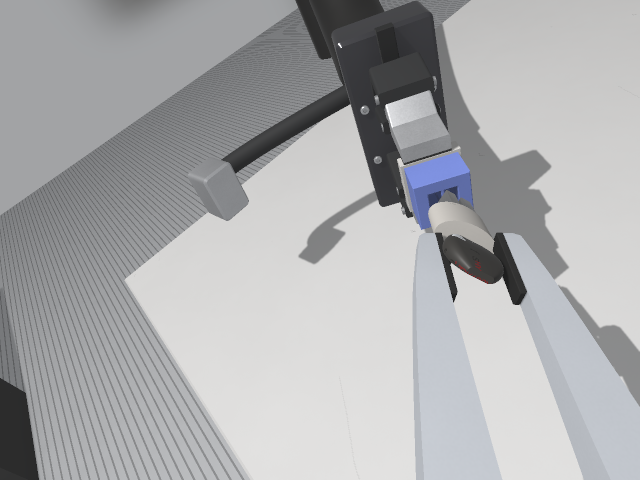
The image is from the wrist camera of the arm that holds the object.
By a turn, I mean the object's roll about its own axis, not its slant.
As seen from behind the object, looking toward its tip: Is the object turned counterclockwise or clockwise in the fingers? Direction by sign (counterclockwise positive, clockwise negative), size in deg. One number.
-26
